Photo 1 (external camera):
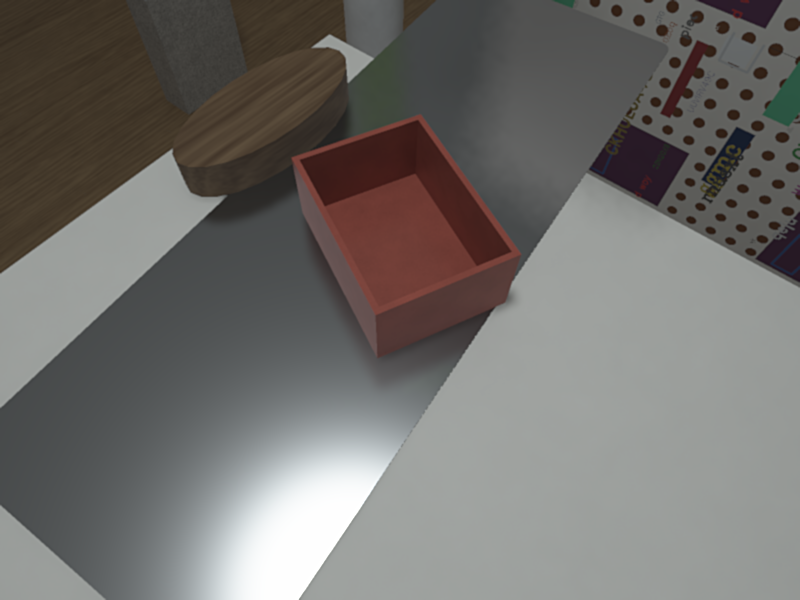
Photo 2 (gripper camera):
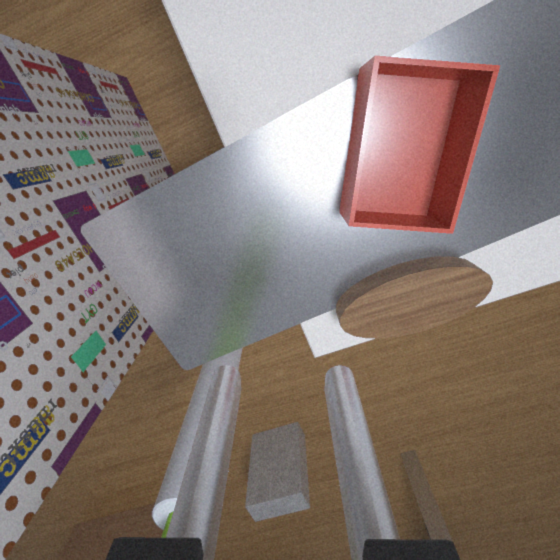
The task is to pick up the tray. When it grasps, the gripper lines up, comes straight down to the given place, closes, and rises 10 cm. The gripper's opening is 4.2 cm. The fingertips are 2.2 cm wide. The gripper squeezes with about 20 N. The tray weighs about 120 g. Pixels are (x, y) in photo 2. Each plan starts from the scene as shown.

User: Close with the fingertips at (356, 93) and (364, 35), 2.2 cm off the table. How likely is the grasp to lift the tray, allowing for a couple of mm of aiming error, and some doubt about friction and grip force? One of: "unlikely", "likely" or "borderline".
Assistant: unlikely

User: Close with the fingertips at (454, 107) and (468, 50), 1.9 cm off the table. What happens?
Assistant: A finger hits the tray on the way in.

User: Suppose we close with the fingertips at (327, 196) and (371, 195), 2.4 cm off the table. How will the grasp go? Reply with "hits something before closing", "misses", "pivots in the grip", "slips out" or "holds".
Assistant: holds

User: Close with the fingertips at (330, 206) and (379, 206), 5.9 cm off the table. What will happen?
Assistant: The fingers miss it, and close on air.

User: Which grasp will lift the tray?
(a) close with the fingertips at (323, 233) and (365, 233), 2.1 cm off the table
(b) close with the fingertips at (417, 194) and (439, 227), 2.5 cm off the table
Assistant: (b)
